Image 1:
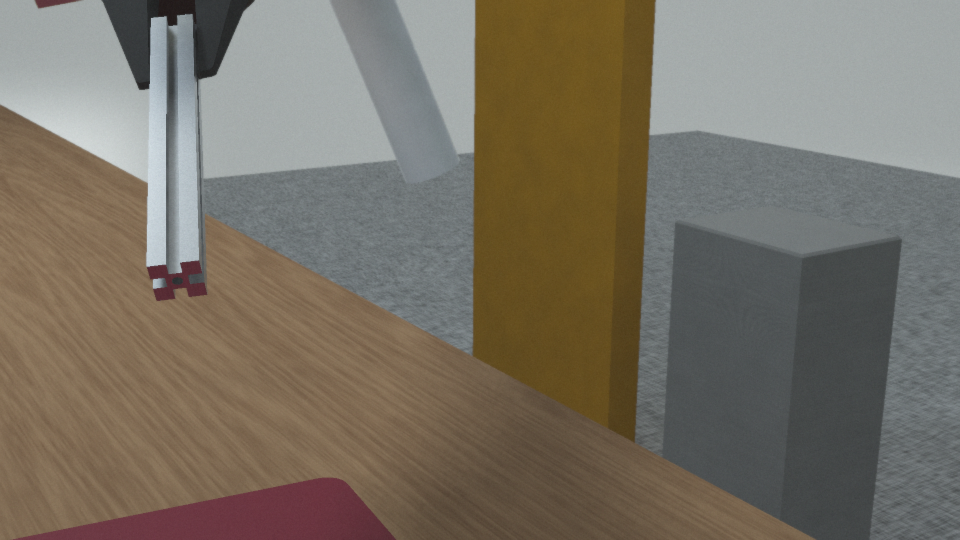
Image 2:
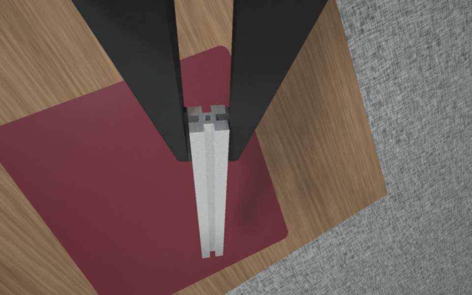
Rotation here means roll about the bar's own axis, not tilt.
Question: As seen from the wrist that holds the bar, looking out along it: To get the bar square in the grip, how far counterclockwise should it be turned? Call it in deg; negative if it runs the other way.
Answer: -6

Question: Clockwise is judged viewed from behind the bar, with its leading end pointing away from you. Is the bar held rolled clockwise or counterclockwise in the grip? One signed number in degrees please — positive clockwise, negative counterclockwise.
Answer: -6

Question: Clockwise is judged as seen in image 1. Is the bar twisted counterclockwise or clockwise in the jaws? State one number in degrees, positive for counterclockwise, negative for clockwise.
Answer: -6

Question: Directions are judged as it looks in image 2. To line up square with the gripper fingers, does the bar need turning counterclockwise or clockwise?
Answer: clockwise
